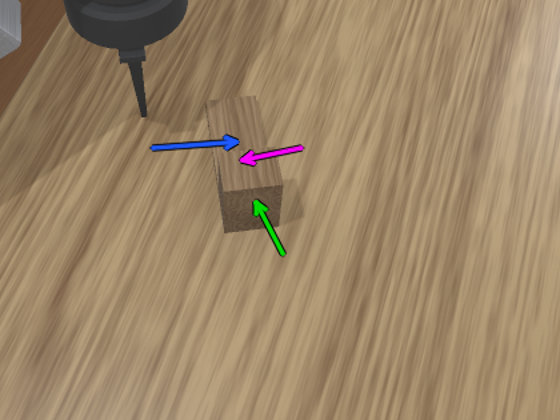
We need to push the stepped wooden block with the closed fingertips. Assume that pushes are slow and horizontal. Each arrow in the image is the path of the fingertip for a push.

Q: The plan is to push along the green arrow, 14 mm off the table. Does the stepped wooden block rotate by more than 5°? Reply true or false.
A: false
